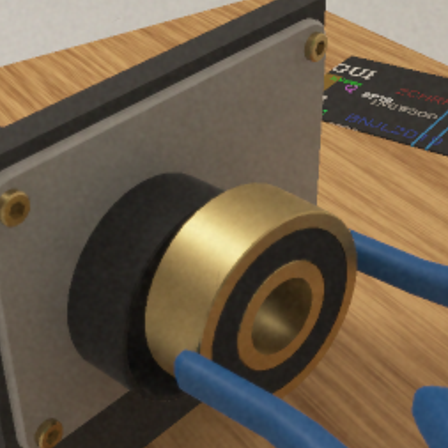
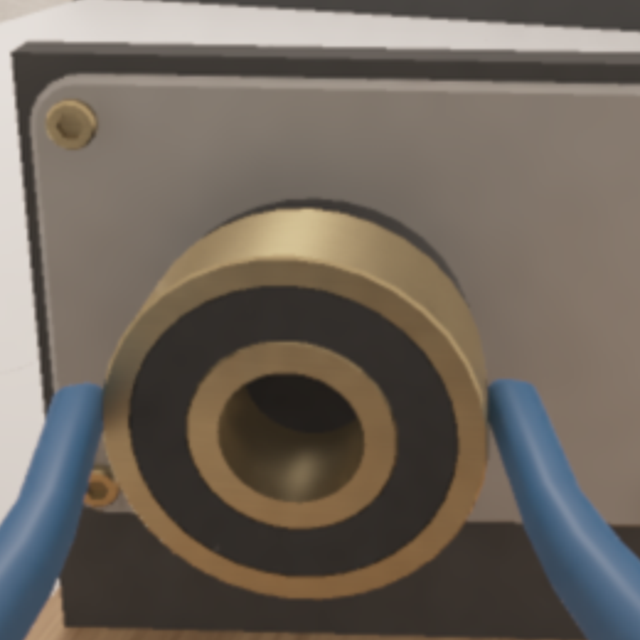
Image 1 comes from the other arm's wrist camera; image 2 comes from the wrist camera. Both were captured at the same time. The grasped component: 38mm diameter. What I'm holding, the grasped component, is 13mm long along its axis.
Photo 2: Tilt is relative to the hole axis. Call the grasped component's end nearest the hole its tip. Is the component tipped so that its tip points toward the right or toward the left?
Its tip points toward the right.
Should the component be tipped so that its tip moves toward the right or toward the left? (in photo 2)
Its tip should move toward the left.
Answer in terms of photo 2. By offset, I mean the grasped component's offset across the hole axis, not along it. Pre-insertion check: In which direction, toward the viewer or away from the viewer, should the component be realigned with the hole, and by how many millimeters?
Away from the viewer, 7.9 mm
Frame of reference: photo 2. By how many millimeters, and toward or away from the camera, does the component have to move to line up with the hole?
7.9 mm away from the camera.
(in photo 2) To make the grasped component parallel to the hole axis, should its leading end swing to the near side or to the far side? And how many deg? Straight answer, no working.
Near side, 1.1°
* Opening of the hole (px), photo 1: [201, 302]
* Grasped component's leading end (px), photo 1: [228, 283]
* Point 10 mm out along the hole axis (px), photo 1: [243, 325]
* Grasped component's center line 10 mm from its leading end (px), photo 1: [269, 308]
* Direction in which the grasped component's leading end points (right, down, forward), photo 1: [-0.61, -0.39, 0.68]
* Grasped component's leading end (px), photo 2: [308, 375]
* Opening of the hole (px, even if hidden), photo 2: [310, 406]
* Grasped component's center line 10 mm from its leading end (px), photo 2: [295, 422]
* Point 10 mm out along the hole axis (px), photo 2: [307, 454]
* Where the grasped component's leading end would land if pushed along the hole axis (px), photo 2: [310, 346]
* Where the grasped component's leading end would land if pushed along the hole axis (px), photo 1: [200, 269]
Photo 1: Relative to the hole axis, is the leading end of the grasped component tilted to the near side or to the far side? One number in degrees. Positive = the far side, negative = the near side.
5.0
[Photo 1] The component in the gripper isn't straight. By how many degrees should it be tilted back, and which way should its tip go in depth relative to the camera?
5.0°, tip toward the camera
